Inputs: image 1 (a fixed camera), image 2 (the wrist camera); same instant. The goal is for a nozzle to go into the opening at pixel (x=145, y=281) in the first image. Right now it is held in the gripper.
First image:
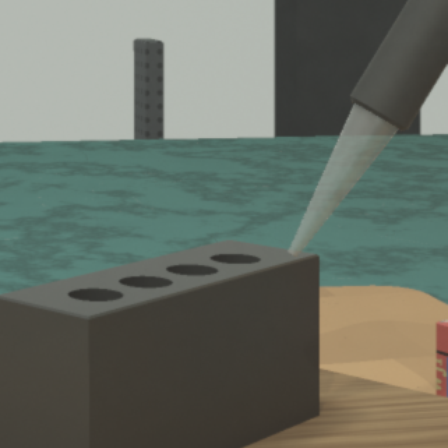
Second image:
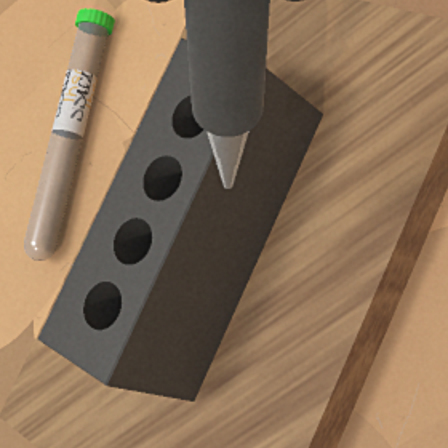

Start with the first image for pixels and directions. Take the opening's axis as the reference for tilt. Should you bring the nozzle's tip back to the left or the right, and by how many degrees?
The right, 30.6°
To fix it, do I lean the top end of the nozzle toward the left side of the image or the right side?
Left side
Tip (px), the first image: x=292, y=254
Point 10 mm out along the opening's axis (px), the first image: x=145, y=240
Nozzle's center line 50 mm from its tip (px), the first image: x=400, y=77
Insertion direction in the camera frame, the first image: [0.00, 1.00, 0.01]
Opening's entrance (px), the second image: x=132, y=241
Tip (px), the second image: x=228, y=184
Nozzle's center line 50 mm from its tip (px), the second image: x=227, y=81
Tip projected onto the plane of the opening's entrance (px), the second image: x=241, y=192
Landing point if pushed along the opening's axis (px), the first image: x=292, y=283
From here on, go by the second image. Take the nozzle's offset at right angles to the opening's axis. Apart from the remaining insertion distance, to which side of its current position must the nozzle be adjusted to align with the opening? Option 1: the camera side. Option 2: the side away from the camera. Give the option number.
2
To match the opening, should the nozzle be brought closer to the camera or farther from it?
Farther
